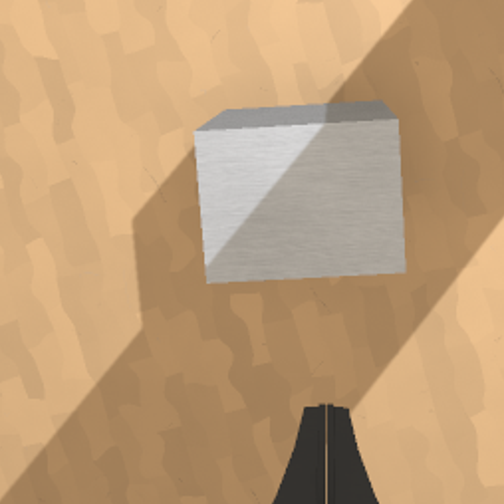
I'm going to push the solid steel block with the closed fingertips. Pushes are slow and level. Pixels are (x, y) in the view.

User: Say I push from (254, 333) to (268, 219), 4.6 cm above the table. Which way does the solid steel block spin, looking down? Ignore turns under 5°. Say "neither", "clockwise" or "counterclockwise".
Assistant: clockwise

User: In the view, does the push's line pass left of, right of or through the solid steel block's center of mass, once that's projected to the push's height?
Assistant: Left of it

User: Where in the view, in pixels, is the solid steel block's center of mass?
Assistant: (304, 181)
